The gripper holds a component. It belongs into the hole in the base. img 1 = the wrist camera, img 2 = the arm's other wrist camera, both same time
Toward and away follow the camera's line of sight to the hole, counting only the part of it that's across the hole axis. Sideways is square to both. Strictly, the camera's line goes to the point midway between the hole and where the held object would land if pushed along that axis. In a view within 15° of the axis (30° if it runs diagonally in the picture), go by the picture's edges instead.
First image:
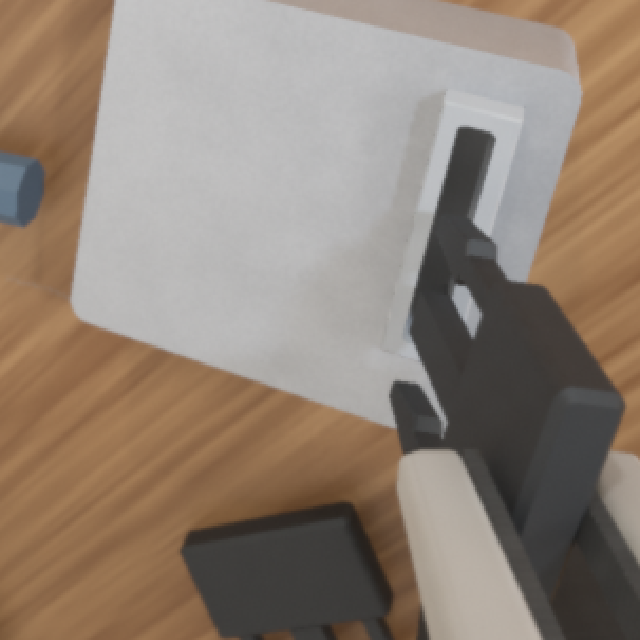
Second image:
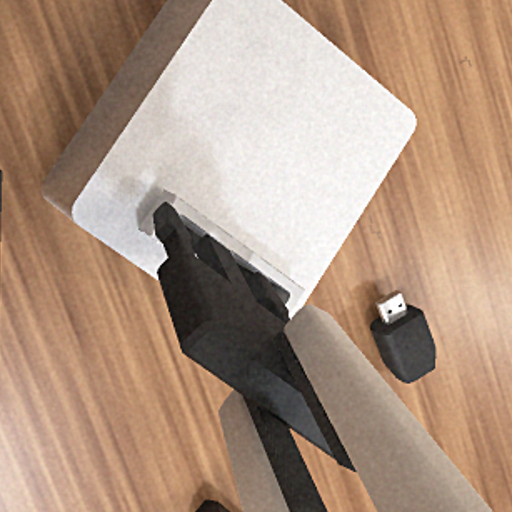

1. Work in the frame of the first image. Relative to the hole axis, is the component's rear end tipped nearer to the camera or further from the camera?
further
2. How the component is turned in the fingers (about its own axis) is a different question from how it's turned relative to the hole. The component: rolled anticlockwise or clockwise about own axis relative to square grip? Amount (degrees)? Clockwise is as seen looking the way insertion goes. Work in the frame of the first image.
10 deg clockwise
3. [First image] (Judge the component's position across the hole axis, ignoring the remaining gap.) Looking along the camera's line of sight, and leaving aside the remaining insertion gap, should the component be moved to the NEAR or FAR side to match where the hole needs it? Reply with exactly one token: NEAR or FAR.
NEAR
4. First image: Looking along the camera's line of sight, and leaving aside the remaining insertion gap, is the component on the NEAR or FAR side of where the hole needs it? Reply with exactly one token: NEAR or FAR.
FAR
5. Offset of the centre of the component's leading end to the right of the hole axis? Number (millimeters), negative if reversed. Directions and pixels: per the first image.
-1
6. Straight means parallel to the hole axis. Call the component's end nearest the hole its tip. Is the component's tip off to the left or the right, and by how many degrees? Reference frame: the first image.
The left, 20°
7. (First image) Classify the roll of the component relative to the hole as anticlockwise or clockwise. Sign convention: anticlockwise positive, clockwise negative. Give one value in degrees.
-1
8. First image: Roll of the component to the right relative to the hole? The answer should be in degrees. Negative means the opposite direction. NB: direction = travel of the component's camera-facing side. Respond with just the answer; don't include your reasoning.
1
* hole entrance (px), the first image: (447, 241)
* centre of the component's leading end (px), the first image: (428, 311)
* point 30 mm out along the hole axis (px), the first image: (427, 345)
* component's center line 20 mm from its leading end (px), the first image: (470, 401)
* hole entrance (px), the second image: (230, 264)
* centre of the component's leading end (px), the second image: (210, 247)
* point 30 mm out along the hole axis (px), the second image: (316, 312)
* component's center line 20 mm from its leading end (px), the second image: (238, 305)
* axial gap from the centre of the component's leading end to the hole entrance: 5 mm
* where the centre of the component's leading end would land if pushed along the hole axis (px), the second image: (200, 242)
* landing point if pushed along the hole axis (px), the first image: (431, 297)
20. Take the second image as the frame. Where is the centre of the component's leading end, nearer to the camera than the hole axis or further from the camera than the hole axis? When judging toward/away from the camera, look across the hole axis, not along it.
nearer
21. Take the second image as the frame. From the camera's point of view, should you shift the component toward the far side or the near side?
The far side
